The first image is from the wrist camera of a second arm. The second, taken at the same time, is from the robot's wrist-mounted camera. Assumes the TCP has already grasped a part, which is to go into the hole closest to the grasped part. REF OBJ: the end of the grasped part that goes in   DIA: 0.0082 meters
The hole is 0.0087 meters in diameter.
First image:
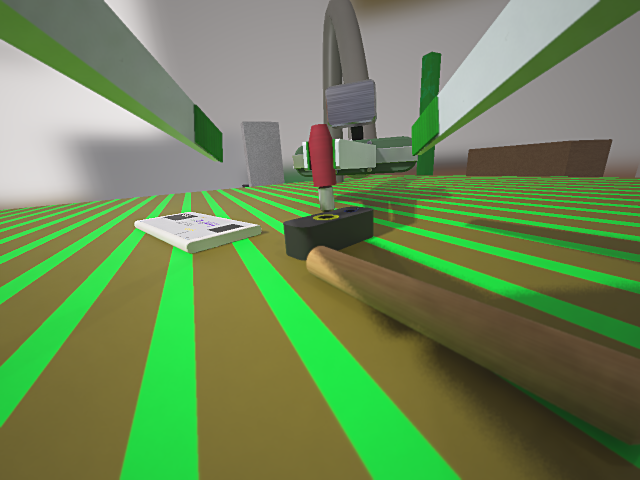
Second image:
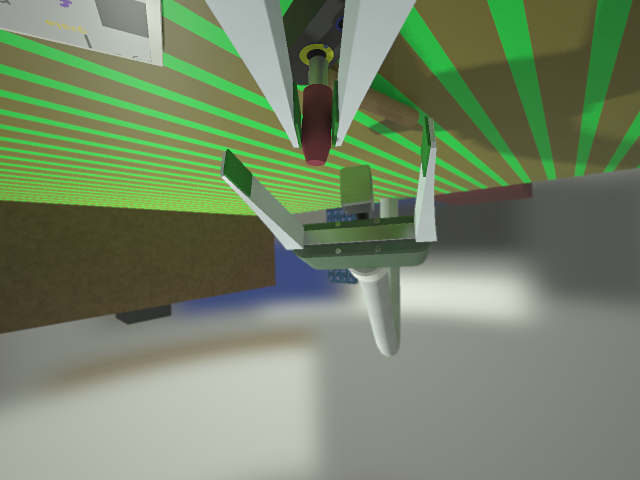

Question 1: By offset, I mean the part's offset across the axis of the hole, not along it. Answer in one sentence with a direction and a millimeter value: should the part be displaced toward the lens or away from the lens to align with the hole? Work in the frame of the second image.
It should be displaced 1.7 mm away from the lens.
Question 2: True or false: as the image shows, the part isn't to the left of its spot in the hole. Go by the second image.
True
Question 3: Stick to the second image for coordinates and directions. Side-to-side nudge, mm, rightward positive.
-0.9 mm
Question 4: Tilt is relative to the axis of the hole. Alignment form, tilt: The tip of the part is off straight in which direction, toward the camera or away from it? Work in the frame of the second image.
The tip is off straight by 2° away from the camera.
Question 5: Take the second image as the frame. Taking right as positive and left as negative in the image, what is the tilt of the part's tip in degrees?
3°
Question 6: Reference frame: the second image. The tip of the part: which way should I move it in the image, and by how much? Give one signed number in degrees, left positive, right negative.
3°
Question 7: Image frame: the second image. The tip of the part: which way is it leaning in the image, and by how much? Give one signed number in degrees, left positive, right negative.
-3°
